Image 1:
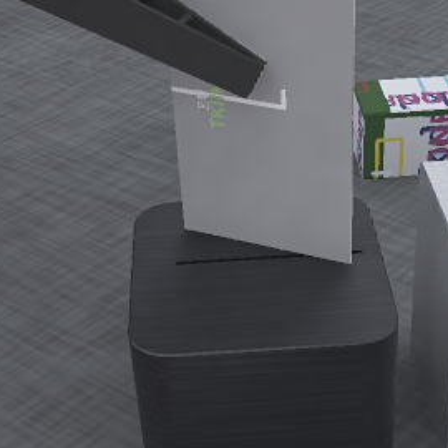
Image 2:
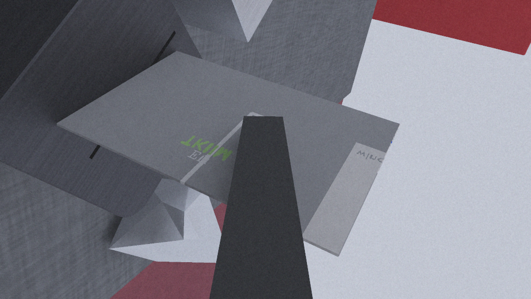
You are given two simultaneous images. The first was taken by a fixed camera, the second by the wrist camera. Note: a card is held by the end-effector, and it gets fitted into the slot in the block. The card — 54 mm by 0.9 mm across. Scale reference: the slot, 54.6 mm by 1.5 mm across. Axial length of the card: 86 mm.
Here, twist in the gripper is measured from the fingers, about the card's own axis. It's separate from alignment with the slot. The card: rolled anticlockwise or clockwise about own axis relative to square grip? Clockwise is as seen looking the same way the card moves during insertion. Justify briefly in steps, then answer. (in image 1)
Across its tip, its midline runs from [189, 229] to [346, 262]
Square in the fingers, that would run from [186, 232] to [348, 259]
So it's rolled about 4° clockwise
Answer: clockwise

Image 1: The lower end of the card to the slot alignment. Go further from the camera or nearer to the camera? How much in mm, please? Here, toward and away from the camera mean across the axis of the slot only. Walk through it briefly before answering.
Image 1: tip at [265, 245], slot at [269, 257]
Image 2: tip at [125, 82], slot at [135, 91]
Let g be the gap along the axis, d the offset away from image 1's camera, and s the offset to the right in image 1
s ≈ -0.9 mm
In image 1 it looks 3.5 mm out along the axis: 0.85 g + 0.53 d = 3.5
In image 2 it looks -3.9 mm out along the axis: 0.77 g - 0.6 d + 0.23 s = -3.9
Solving: g = 0.2 mm, d = 6.4 mm
Answer: nearer, 6.4 mm

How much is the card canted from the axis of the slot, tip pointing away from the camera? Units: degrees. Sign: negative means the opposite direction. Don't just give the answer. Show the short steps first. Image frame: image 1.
If it were straight, the card would be seen about 59° from end-on
It's seen about 59° from end-on
Its rear end leans 59 - 59 = 0°
Answer: 0

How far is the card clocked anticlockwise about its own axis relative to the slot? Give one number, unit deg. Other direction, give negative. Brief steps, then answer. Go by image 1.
Across its tip, its midline runs from [189, 229] to [346, 262]
Matched to the slot, that would run from [179, 251] to [352, 240]
So it's rolled about 29° clockwise
Answer: -29
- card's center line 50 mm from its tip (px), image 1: [259, 84]
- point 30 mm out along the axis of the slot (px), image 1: [265, 163]
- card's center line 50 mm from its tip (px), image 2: [254, 132]
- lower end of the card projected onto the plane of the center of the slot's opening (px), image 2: [124, 82]
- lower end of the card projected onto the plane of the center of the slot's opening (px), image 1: [265, 246]
